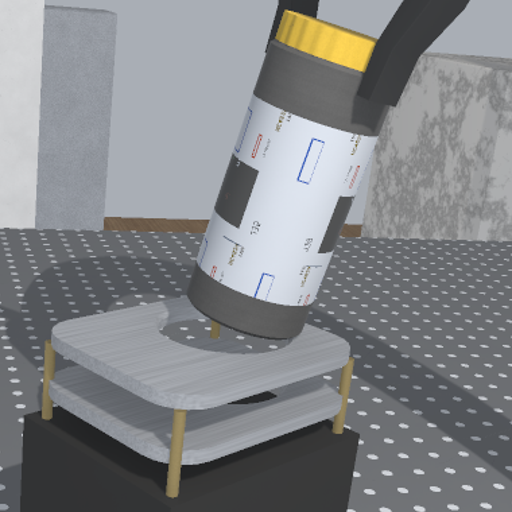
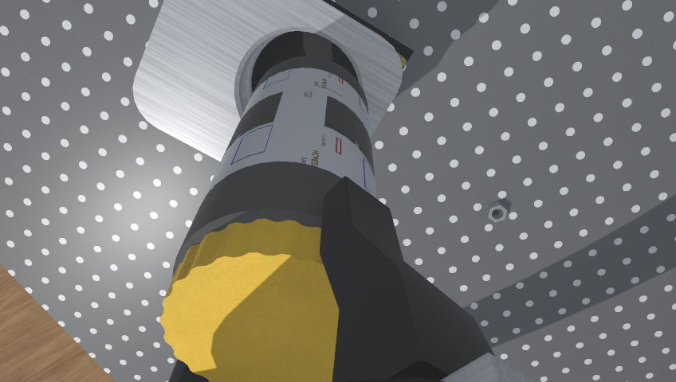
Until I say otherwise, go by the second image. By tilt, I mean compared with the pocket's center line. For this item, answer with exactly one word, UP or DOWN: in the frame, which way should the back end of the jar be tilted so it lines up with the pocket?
UP
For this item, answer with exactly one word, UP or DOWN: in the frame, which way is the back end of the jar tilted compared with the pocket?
DOWN
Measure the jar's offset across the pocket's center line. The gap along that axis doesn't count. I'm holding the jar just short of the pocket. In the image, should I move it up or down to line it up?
up
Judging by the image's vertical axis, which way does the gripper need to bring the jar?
Up
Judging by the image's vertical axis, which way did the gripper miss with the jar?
Down
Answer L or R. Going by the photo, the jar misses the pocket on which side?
R
